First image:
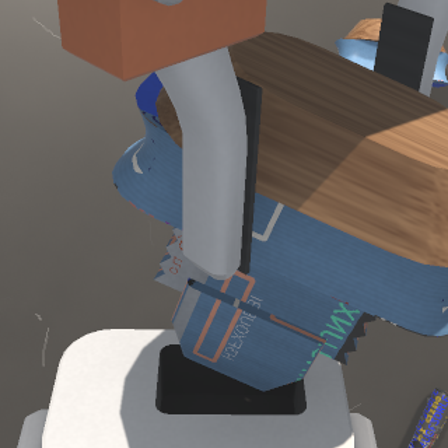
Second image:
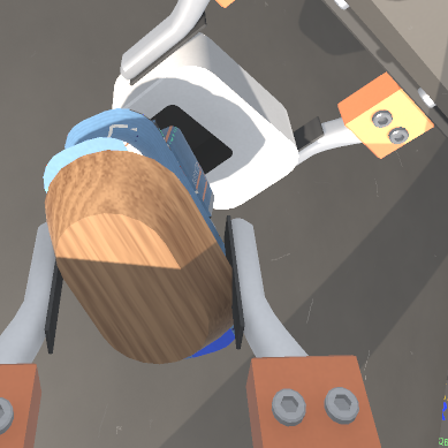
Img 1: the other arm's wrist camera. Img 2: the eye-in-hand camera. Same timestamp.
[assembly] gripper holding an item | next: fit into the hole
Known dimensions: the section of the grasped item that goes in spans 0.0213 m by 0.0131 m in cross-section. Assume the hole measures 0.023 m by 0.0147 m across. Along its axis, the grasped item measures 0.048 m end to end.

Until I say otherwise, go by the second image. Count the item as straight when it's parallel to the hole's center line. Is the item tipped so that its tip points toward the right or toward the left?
Its tip points toward the right.

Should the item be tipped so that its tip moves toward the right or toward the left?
Its tip should move toward the left.

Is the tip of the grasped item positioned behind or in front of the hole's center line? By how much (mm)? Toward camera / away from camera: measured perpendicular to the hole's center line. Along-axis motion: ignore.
Behind, 2 mm

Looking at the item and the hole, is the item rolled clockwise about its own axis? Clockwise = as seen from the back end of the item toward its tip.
Yes

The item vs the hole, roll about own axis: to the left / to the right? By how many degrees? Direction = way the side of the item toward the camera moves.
Right, 15°

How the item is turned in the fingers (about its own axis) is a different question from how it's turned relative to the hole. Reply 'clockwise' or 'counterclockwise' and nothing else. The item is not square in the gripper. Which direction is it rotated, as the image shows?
counterclockwise

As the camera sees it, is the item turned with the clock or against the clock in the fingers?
against

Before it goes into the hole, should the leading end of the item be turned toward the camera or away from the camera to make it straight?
toward

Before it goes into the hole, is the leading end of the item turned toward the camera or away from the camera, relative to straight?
away
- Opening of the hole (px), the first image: (231, 378)
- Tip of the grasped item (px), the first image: (230, 355)
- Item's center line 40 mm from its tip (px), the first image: (334, 148)
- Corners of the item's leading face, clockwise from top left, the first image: (197, 320), (276, 356), (266, 392), (181, 355)
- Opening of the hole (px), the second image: (183, 144)
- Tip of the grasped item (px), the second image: (176, 156)
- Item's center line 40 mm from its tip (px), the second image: (142, 264)
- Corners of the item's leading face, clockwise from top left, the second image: (147, 139), (178, 126), (204, 174), (173, 185)
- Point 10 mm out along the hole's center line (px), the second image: (184, 173)
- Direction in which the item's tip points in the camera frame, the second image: [0.12, -0.39, 0.91]
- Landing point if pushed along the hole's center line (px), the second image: (175, 150)
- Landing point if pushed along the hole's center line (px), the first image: (230, 366)
